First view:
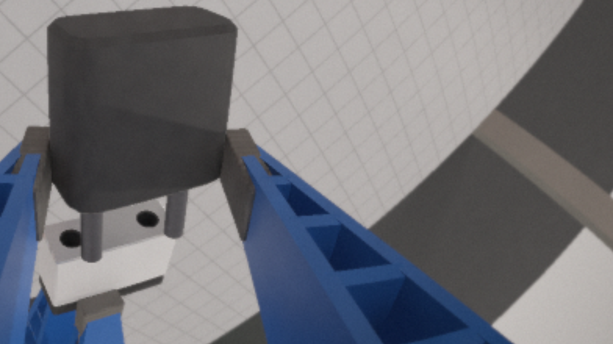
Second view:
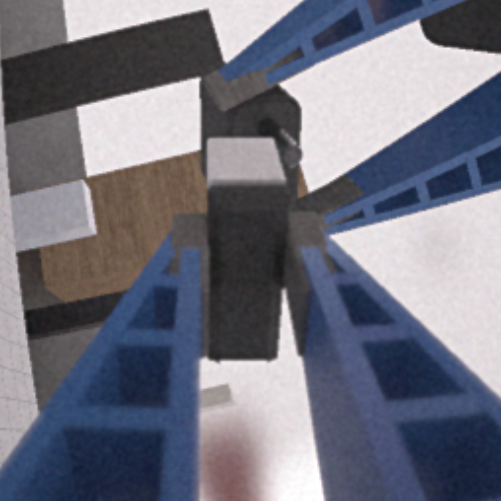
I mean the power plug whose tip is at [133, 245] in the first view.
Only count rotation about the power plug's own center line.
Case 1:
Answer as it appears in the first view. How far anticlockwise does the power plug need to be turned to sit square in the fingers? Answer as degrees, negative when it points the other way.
-24
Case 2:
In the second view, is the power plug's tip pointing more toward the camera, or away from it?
Toward
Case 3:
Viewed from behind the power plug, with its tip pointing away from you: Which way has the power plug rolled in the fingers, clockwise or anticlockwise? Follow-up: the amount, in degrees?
Anticlockwise, 24°
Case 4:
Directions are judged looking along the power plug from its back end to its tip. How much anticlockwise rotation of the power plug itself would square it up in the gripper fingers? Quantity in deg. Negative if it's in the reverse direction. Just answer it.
-24
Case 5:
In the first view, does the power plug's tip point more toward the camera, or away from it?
Away
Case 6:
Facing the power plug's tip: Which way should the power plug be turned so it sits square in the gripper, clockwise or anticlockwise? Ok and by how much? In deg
Anticlockwise, 24°
